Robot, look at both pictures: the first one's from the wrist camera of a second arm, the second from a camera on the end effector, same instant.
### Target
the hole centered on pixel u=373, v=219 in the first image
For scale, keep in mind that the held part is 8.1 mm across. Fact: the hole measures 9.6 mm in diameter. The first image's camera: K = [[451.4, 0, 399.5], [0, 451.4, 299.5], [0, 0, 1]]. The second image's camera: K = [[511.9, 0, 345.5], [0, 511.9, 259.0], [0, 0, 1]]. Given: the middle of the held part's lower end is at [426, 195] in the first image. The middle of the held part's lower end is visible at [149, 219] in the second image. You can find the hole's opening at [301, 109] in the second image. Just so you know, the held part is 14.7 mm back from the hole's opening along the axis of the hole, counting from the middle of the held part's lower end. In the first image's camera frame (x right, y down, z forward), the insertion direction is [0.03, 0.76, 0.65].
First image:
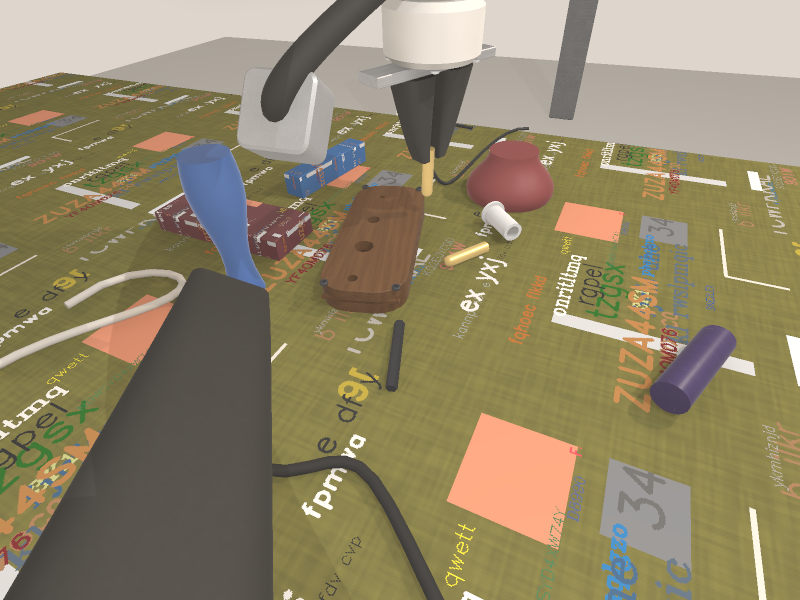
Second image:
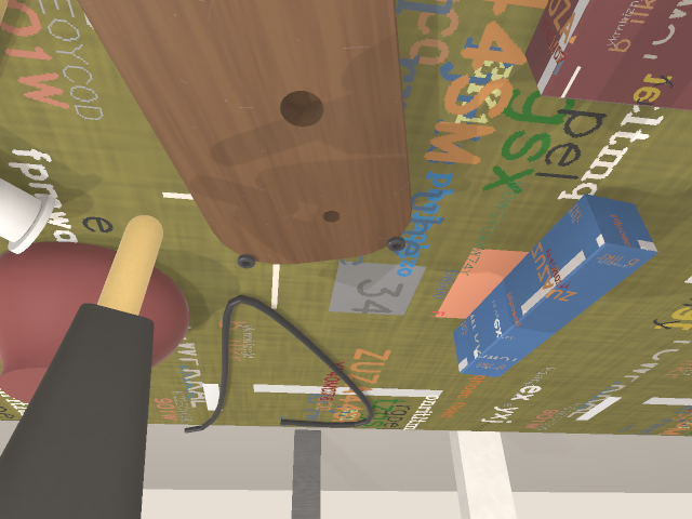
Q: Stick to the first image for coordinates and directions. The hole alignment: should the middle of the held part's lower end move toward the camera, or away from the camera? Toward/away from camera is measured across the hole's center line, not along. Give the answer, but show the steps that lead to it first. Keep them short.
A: The first image: tip at [426, 195], hole at [373, 219]
The second image: tip at [149, 219], hole at [301, 109]
Let g be the gap along the axis, d the offset away from the first image's camera, and s the offset to the right in the first image
s ≈ 40.3 mm
In the first image it looks 14.7 mm out along the axis: 0.87 g + 0.5 d - 0.03 s = 14.7
In the second image it looks -34.0 mm across the axis (right is positive): 0.41 d - 0.91 s = -34.0
Solving: g = 14.5 mm, d = 6.5 mm
Answer: toward
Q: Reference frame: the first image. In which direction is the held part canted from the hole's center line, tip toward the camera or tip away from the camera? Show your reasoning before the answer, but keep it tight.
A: Tip at [426, 195]
20 mm back along its center line: [427, 170]
If it were straight, that would be at [426, 170]
The difference has a component of 0.5 px toward the camera
At about 0.61 px/mm, that's 0.5 / 0.61 = 0.8 mm
Its back end leans asin(0.8 / 20) = 2° that way, so its tip points away from the camera
Answer: away
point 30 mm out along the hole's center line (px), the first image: [370, 182]
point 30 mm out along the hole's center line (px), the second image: [297, 212]
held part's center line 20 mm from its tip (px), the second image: [124, 291]
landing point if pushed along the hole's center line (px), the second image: [161, 174]
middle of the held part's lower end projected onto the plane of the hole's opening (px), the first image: [426, 213]
